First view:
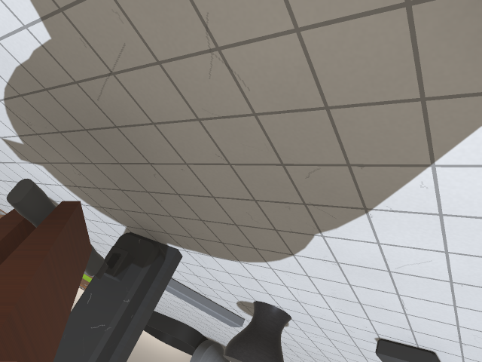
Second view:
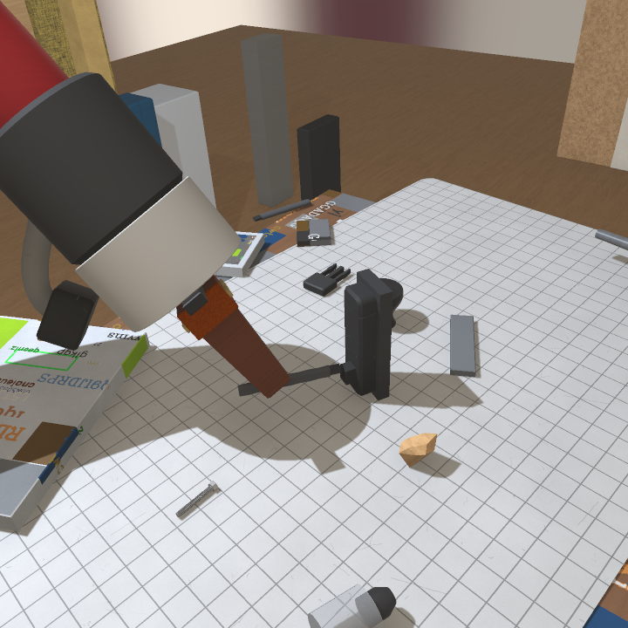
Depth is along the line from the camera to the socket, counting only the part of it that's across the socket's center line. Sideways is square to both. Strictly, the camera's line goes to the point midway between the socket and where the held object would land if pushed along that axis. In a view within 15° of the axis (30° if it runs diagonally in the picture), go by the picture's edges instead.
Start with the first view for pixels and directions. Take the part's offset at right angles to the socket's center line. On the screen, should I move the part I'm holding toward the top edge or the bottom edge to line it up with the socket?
top
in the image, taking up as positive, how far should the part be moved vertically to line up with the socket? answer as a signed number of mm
+6 mm
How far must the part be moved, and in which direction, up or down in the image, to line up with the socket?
6 mm up
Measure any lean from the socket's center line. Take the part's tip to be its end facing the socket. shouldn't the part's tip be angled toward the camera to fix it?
yes
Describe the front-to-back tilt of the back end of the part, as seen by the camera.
Leaning toward the camera
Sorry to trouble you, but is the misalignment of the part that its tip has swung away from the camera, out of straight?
Yes
